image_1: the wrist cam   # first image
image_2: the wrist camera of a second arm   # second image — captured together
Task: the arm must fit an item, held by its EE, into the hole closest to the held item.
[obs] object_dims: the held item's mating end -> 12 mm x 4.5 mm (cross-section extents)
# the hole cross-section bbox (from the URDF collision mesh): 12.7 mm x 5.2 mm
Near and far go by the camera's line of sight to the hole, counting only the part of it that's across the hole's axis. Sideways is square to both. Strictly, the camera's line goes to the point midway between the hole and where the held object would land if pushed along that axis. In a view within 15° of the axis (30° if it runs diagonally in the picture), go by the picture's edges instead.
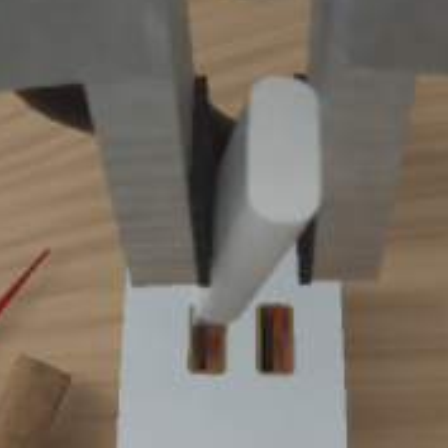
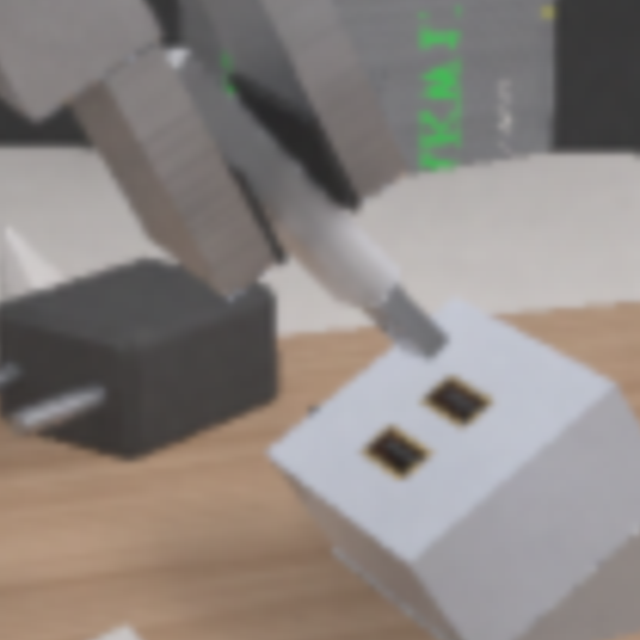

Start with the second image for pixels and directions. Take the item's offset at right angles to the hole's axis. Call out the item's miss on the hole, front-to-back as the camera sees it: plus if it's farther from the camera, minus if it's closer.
-3 mm
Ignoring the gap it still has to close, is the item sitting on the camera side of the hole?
Yes
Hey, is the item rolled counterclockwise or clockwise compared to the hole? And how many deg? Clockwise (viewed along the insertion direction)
1° counterclockwise
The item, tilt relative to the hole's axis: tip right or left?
Right
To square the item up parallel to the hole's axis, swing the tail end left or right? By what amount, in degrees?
11° right
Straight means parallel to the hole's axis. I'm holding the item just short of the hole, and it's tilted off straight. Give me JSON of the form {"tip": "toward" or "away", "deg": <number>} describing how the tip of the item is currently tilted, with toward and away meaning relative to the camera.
{"tip": "toward", "deg": 10}
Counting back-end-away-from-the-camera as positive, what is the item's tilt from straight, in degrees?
10 degrees
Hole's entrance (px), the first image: [207, 337]
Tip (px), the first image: [208, 290]
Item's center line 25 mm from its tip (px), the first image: [234, 239]
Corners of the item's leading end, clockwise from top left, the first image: [195, 255], [222, 257], [220, 326], [193, 325]
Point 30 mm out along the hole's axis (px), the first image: [209, 246]
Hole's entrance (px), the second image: [456, 401]
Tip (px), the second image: [426, 346]
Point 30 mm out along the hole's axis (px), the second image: [357, 248]
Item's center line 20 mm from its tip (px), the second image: [331, 248]
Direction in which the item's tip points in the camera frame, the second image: [0.61, 0.66, 0.45]
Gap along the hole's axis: 1.2 cm
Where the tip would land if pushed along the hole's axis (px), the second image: [465, 406]
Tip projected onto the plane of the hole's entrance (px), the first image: [207, 324]
